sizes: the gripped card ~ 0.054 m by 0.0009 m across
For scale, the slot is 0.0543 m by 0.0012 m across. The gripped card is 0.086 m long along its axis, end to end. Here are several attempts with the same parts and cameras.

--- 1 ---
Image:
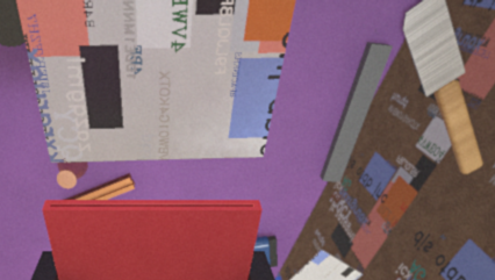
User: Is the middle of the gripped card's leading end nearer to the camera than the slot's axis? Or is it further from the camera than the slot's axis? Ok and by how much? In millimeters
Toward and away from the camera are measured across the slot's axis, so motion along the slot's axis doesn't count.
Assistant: 4 mm further

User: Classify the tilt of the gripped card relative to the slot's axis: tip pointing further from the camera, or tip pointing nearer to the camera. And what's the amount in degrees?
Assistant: 3° further

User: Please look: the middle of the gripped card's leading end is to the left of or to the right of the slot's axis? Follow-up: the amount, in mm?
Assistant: 2 mm right

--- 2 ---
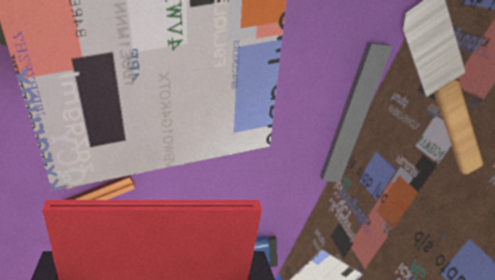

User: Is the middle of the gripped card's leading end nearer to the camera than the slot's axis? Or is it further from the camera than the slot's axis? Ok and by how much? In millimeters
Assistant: 3 mm nearer

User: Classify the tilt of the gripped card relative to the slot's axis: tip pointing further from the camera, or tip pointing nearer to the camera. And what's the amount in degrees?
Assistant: 0°

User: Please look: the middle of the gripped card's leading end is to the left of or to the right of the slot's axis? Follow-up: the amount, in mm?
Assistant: 3 mm right

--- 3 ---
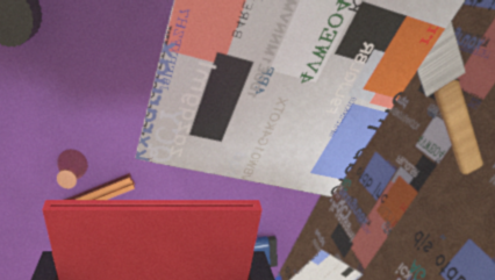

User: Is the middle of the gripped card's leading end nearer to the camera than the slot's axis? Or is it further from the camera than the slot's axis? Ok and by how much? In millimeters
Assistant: 3 mm further

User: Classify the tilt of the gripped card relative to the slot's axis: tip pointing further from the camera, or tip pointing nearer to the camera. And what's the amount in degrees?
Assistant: 0°

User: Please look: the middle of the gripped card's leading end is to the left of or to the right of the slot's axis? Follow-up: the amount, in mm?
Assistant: 22 mm right

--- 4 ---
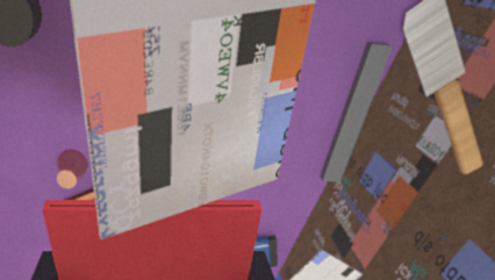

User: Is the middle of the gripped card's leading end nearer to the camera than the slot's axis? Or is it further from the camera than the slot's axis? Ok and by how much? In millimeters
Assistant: 3 mm nearer

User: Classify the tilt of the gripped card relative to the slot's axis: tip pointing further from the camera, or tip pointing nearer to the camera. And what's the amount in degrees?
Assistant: 1° nearer

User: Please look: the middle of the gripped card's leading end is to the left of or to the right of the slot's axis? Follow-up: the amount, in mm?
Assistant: 12 mm right

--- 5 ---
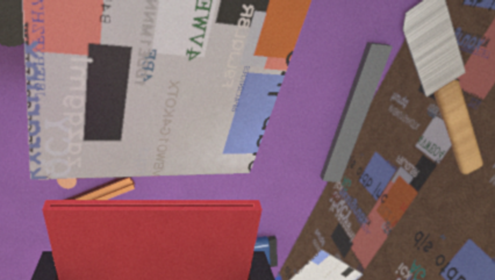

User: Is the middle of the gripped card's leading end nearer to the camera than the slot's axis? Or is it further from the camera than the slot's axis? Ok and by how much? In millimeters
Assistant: 7 mm nearer

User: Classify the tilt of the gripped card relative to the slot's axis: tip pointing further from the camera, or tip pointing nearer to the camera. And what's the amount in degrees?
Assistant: 1° nearer

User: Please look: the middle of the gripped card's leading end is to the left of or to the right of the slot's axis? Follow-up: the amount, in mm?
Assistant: 0 mm
